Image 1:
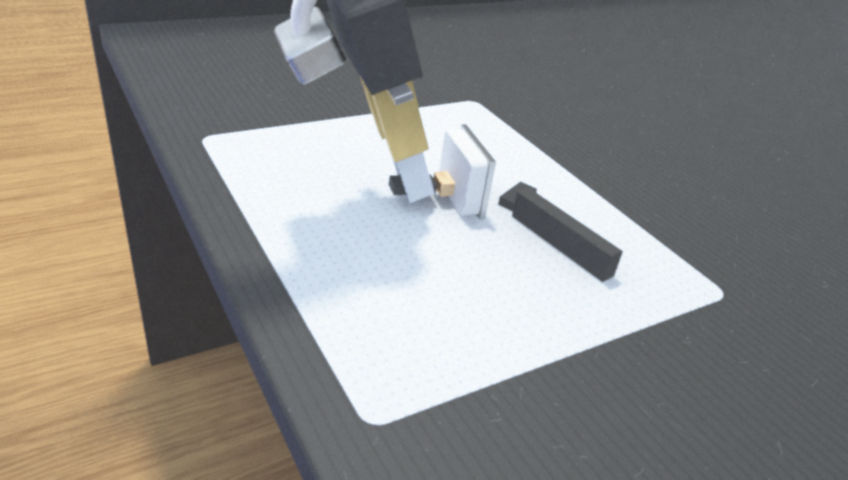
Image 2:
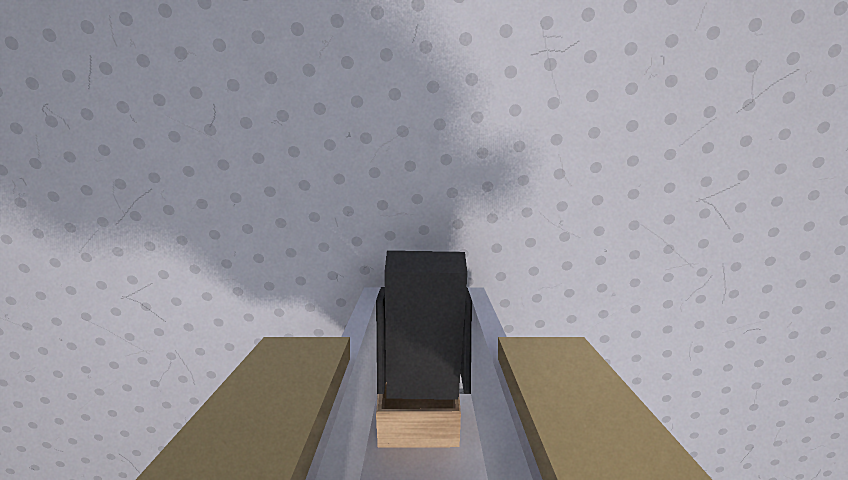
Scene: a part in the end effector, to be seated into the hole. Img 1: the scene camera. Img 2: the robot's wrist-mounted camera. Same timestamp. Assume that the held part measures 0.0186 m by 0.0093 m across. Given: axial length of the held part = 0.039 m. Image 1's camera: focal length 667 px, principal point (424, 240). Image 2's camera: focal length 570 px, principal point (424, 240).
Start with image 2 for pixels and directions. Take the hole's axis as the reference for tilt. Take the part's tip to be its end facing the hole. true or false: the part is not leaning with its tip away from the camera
false
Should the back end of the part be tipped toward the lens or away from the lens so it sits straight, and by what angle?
Away from the lens, 2°
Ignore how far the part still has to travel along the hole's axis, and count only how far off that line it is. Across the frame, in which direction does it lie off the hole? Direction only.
right
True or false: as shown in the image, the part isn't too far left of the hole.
True
